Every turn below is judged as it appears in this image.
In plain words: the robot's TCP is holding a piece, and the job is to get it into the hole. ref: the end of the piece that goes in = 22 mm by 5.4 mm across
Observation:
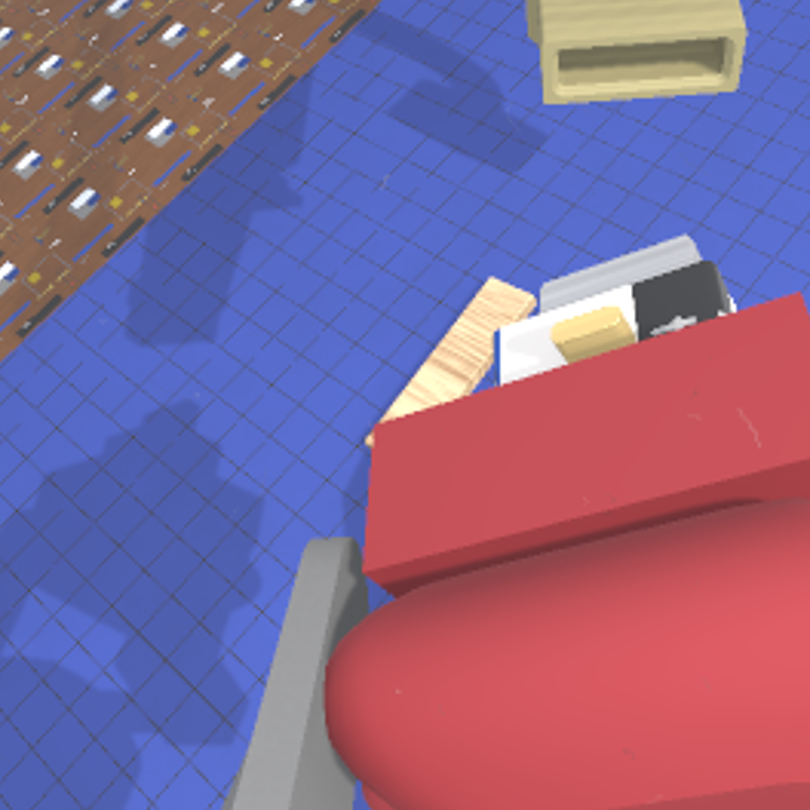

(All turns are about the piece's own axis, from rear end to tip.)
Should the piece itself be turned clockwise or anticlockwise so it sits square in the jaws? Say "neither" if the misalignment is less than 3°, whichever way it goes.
clockwise
